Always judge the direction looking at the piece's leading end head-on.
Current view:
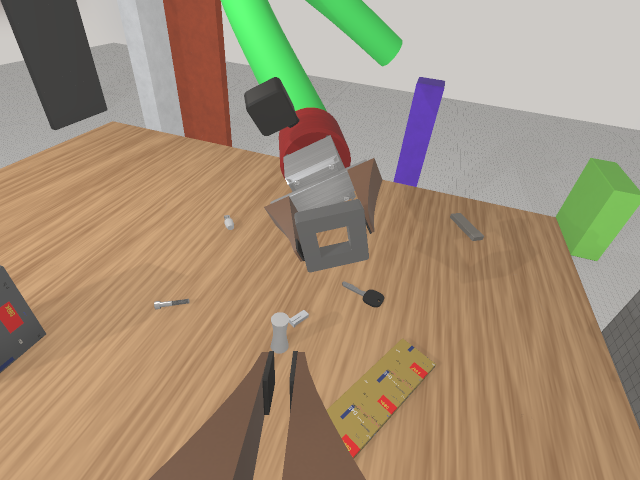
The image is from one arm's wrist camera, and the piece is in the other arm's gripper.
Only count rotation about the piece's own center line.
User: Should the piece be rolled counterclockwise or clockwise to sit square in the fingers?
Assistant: counterclockwise
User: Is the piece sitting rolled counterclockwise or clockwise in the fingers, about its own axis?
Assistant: clockwise
